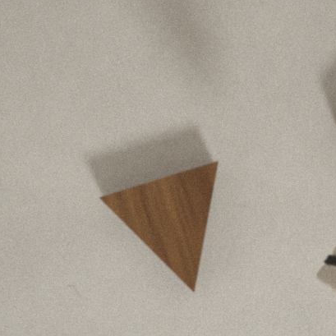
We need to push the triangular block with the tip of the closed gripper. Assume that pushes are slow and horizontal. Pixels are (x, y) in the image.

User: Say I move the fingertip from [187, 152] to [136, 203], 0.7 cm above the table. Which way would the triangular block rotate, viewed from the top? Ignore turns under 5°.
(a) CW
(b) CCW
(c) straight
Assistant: b
